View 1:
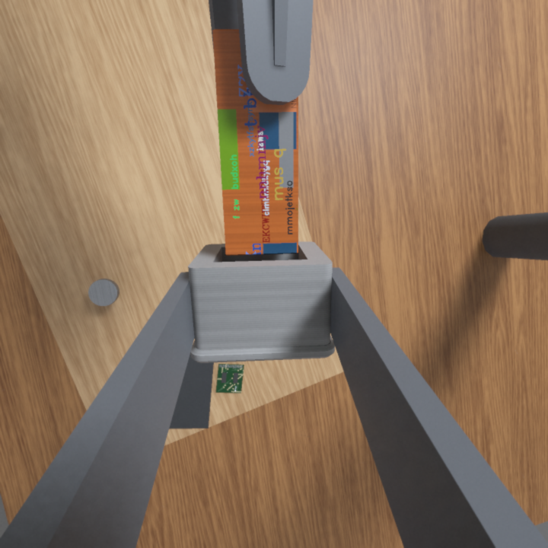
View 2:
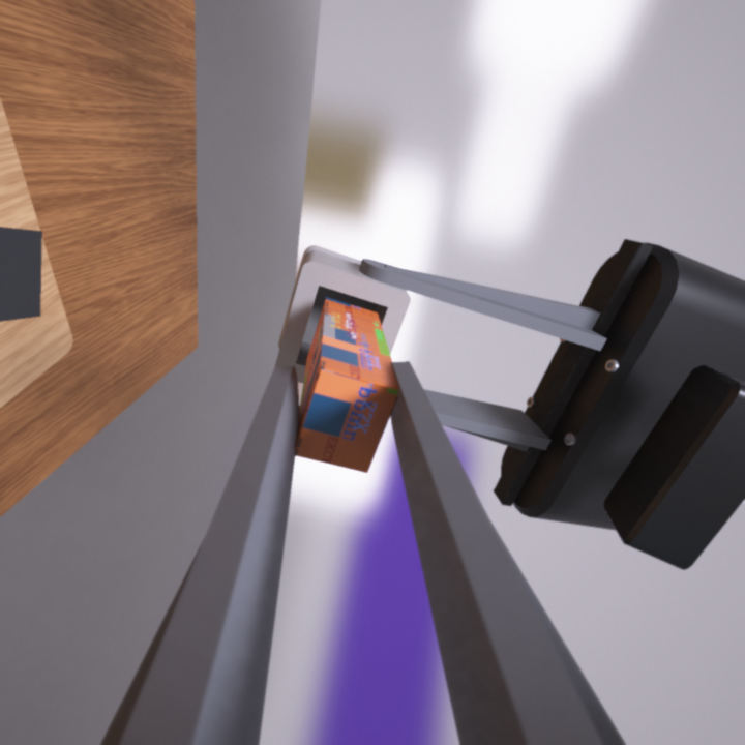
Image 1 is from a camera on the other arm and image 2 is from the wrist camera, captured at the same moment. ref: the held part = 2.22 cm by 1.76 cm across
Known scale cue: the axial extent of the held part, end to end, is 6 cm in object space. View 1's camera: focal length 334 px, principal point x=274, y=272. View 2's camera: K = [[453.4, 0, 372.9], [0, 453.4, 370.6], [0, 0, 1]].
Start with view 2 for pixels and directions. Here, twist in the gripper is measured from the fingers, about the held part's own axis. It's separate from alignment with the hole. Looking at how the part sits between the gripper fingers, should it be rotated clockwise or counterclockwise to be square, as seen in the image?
Counterclockwise
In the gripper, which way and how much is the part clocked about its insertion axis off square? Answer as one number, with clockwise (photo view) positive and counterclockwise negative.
20°
